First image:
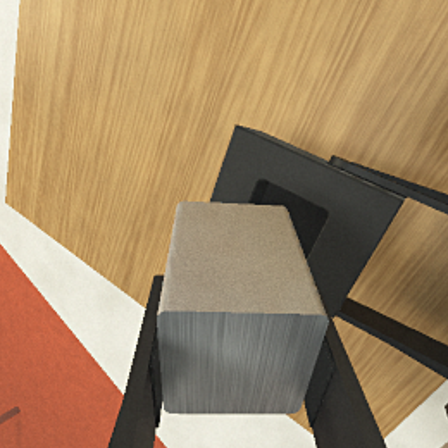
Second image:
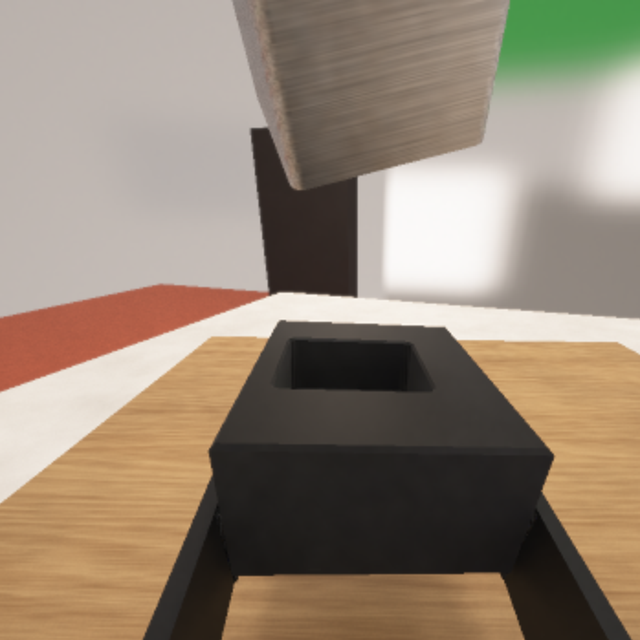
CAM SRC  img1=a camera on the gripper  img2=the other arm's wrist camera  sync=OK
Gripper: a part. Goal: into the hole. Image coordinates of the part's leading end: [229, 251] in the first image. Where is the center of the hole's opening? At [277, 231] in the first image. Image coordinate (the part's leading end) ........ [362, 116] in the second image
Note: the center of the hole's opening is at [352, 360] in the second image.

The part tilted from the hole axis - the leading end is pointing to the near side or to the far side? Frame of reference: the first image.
Far side
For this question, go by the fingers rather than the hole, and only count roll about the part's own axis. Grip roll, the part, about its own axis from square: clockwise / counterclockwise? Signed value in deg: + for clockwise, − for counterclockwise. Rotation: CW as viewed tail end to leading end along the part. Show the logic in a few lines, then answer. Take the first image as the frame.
Across its leading end, its midline runs from [177, 249] to [280, 253]
Square in the fingers, that would run from [177, 249] to [280, 253]
So it's rolled about 0°
Answer: 0
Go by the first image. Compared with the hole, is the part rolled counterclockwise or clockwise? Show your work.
Across its leading end, its midline runs from [177, 249] to [280, 253]
Matched to the hole, that would run from [178, 238] to [277, 264]
So it's rolled about 14° counterclockwise
Answer: Counterclockwise
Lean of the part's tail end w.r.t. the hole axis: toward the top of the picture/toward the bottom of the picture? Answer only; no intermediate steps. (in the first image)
Down
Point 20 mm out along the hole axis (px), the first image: [258, 239]
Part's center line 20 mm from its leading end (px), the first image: [232, 293]
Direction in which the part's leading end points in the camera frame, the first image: [-0.05, -0.62, 0.78]
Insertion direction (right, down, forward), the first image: [0.43, -0.29, 0.85]
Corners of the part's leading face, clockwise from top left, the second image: [255, 93], [416, 55], [488, 142], [293, 193]
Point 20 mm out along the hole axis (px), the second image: [356, 264]
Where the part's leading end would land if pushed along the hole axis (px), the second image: [352, 360]
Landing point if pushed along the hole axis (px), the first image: [277, 231]
